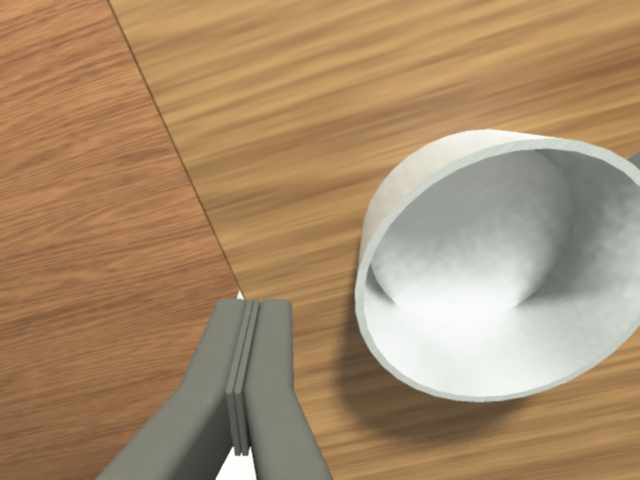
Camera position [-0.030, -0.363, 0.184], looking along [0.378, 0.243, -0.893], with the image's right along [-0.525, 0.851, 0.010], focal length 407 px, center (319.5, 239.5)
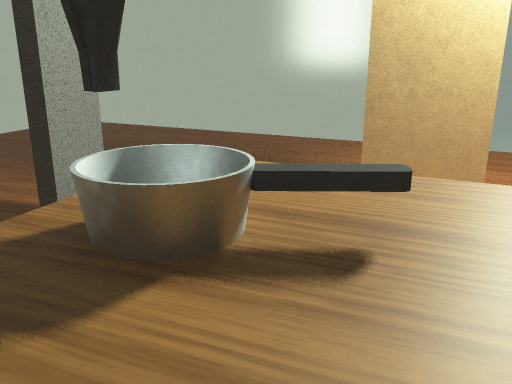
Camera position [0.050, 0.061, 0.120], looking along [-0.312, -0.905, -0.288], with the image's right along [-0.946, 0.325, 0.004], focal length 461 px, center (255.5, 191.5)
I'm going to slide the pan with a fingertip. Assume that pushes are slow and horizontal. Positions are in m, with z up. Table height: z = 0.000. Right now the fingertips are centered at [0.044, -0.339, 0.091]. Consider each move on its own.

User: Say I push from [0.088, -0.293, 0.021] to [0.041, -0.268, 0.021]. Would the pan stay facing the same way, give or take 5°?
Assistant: Yes

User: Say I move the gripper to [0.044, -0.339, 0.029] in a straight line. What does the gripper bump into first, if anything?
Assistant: Nothing

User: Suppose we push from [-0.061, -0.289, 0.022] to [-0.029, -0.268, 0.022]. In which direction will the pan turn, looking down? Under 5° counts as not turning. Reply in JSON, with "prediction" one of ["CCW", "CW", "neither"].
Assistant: {"prediction": "neither"}

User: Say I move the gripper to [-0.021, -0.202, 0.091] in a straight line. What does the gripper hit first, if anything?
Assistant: Nothing

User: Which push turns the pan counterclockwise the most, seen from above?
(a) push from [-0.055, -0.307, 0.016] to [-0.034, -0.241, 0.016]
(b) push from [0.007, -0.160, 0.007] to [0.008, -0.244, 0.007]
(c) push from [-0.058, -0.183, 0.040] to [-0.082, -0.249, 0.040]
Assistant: (c)

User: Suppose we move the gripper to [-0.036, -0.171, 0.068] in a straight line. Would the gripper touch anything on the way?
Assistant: No.

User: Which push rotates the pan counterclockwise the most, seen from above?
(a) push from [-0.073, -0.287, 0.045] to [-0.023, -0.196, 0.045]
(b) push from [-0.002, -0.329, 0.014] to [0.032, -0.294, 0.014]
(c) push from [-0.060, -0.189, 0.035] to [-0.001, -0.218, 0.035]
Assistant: (b)
